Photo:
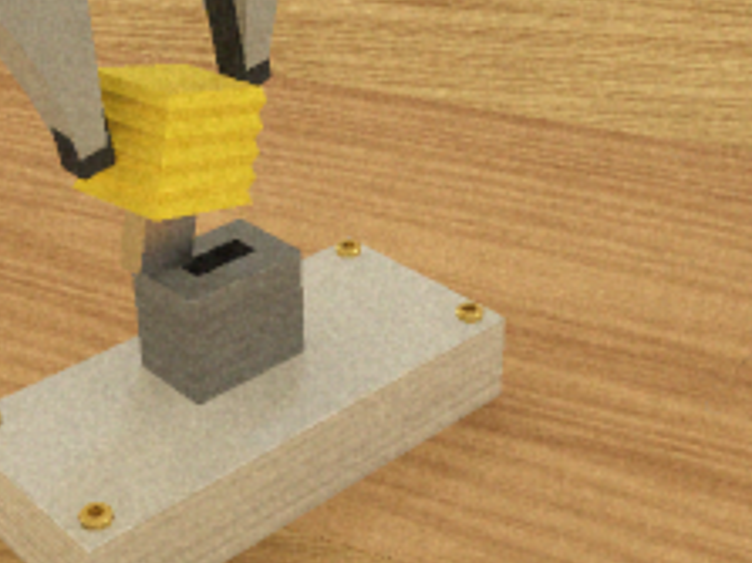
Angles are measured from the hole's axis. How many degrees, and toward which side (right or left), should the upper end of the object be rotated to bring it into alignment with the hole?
11° to the left

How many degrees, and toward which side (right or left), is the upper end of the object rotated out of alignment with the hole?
11° to the right

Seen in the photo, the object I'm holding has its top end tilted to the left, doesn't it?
No

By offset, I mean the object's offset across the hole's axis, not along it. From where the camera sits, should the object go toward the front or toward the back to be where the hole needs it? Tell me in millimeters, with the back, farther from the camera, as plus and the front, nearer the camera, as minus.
+4.9 mm

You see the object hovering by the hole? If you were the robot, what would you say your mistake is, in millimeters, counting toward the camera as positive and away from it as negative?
+4.9 mm

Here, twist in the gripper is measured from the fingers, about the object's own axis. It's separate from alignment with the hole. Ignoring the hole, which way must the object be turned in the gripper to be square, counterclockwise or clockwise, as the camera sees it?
It must be turned clockwise in the gripper.

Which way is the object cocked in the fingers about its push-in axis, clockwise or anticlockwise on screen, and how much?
anticlockwise, 10°

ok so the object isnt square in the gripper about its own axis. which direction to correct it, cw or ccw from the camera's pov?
cw

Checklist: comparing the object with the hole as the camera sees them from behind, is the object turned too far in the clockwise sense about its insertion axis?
No

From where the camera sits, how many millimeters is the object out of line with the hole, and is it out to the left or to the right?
12.2 mm, to the left

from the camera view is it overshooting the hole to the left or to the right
to the left

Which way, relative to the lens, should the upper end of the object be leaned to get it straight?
Toward the lens
